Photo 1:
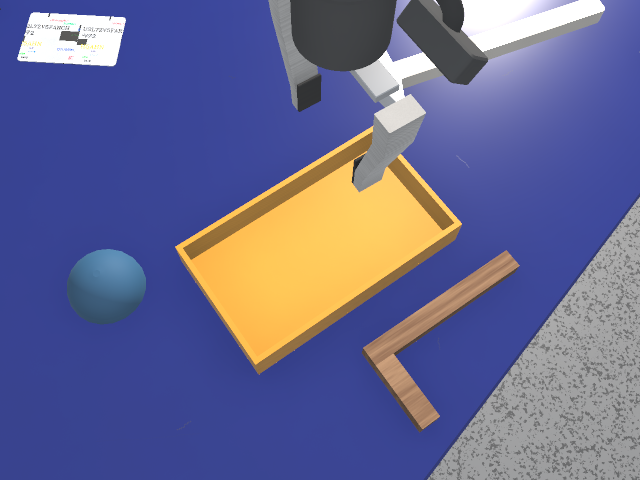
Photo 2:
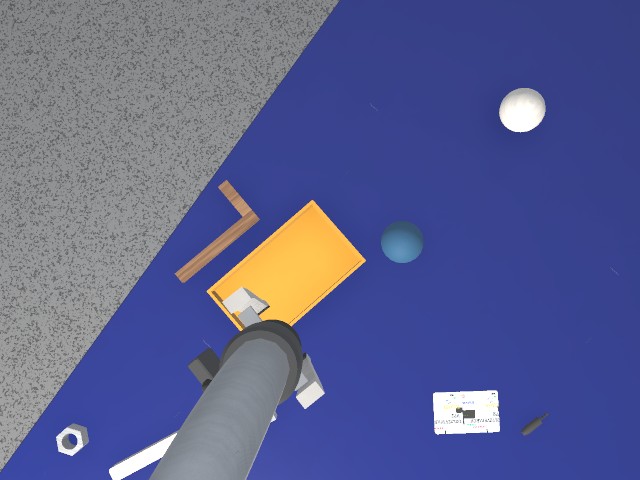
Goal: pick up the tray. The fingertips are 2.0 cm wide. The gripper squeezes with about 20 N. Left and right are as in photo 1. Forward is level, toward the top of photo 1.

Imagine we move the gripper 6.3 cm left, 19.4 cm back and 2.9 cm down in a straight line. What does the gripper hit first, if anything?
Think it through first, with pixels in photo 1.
Path of the gripper's tip: [335, 140] to [243, 409]
Height above the table: 4.3 cm to 1.3 cm
After 9.9 cm, a finger hits the tray at [337, 302].
Answer: The tray
